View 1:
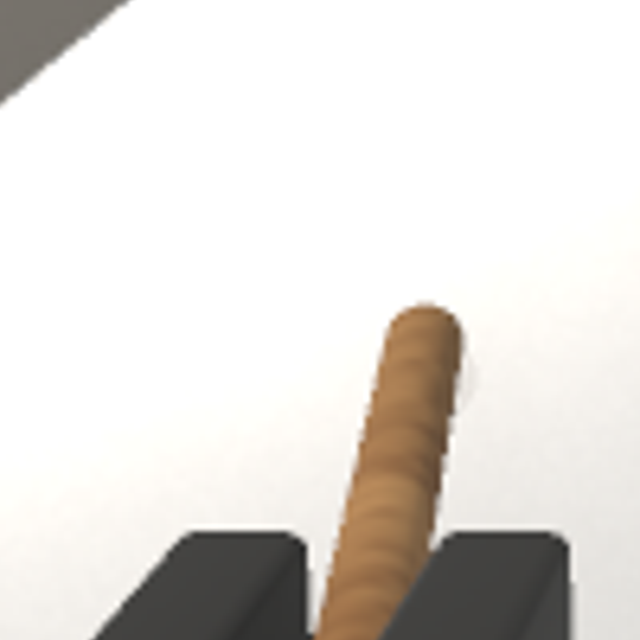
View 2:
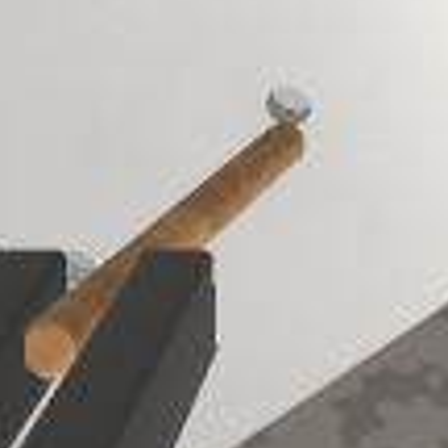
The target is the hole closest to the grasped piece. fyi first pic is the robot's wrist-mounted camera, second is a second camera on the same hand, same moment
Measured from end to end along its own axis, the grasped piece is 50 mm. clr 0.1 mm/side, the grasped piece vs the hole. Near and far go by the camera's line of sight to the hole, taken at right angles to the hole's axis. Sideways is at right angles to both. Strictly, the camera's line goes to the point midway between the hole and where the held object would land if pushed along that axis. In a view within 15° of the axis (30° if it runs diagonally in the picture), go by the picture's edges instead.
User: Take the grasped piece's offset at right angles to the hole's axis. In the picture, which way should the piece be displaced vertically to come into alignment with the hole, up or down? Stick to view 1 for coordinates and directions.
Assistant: Down

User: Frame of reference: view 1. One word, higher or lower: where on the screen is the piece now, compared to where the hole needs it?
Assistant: higher

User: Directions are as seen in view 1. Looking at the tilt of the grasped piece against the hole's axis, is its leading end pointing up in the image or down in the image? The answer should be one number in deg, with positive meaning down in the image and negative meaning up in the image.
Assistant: -16

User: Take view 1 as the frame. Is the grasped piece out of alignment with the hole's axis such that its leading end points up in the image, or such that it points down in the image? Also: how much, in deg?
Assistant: up, 16°

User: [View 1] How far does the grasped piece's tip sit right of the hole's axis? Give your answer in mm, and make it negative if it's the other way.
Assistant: -0.2

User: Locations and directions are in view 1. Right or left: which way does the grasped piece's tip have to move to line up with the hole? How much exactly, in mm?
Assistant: right, 0.2 mm

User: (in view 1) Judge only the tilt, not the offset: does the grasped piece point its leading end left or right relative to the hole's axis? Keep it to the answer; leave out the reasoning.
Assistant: left

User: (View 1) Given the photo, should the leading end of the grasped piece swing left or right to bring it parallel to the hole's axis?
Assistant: right
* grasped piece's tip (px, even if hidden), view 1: [425, 338]
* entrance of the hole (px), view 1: [436, 379]
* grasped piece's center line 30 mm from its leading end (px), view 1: [381, 559]
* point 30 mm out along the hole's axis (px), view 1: [329, 438]
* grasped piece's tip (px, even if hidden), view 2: [286, 141]
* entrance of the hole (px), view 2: [288, 106]
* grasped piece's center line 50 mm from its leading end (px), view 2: [47, 349]
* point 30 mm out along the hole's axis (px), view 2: [207, 292]
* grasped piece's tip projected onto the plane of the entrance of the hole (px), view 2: [292, 127]
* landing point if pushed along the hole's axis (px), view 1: [433, 334]

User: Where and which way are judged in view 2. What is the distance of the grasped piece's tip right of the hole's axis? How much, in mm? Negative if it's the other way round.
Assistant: 1.2
